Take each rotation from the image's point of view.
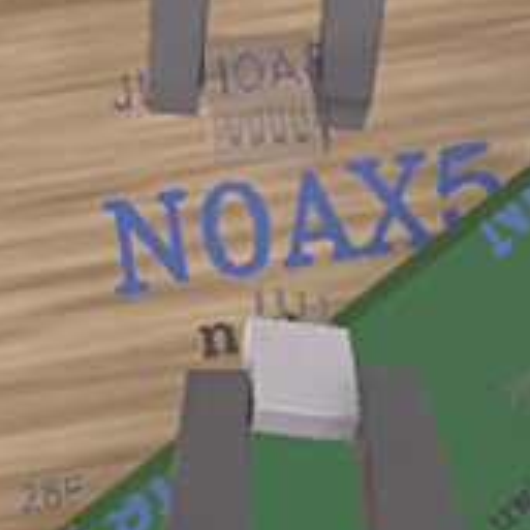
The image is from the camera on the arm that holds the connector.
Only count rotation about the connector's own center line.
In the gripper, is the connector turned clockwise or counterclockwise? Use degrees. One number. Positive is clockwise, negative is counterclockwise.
11
